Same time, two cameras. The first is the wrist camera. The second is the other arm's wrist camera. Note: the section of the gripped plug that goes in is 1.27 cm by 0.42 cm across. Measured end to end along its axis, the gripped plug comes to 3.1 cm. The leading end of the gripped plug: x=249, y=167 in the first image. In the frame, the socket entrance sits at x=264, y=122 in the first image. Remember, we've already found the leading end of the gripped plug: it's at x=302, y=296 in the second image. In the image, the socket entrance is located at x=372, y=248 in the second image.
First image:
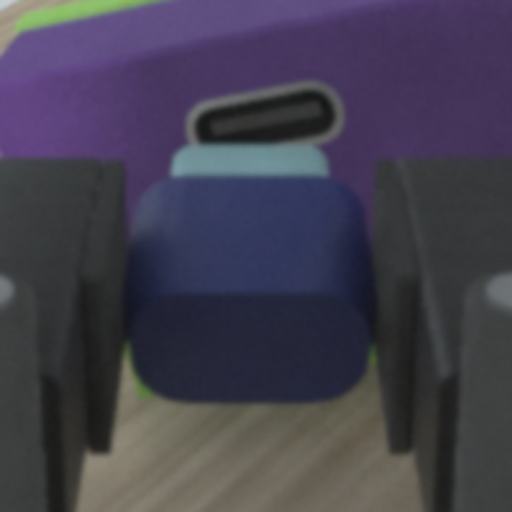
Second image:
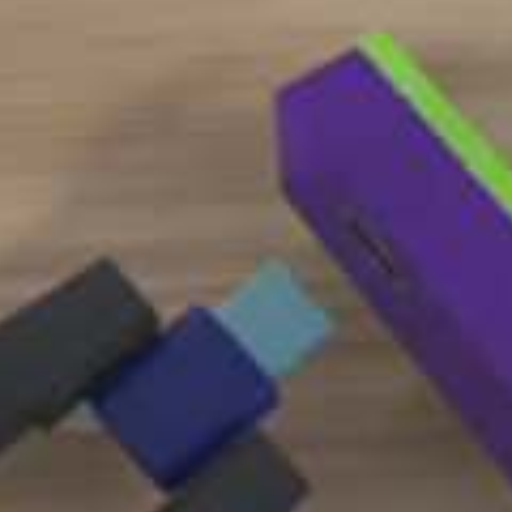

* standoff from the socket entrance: 13 mm
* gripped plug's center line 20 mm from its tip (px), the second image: x=191, y=392
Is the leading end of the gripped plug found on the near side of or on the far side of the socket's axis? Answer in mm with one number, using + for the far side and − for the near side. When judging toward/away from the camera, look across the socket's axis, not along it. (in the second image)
-1
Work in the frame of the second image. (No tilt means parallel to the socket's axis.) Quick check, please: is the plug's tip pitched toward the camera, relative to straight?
No
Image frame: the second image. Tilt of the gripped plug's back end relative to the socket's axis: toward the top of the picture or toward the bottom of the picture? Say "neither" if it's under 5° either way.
down
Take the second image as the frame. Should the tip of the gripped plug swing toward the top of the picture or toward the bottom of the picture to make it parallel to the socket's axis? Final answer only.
down
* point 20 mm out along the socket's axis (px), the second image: x=254, y=321
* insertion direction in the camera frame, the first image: [0.16, -0.43, 0.89]
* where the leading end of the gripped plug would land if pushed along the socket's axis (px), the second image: x=377, y=250
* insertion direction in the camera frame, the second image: [0.82, -0.48, 0.32]
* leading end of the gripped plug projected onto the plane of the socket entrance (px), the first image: x=272, y=109
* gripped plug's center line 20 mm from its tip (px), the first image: x=249, y=275
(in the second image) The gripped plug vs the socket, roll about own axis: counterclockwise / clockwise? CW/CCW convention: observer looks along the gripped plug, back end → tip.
clockwise
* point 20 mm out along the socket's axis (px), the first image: x=226, y=219
